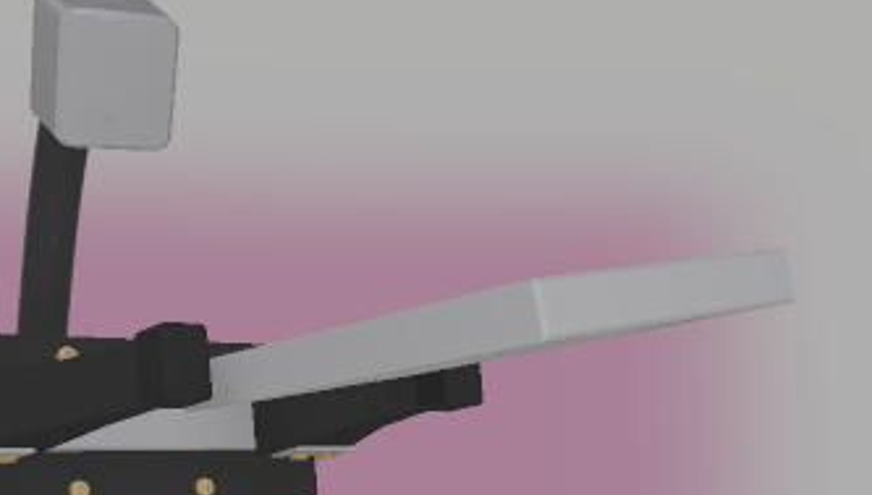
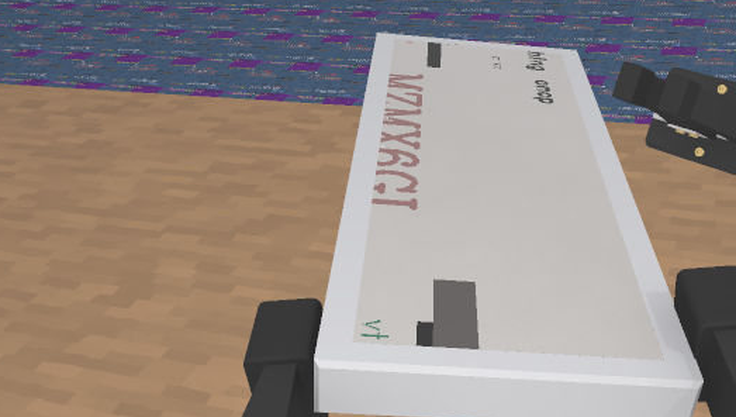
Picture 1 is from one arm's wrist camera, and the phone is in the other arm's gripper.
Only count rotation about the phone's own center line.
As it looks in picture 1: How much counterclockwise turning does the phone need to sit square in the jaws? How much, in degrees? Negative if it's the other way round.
-10
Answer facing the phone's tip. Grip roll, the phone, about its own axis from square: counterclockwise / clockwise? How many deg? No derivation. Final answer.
Counterclockwise, 10°
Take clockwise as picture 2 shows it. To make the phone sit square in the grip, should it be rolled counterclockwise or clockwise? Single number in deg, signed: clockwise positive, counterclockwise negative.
-10
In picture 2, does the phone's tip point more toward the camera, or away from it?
Away
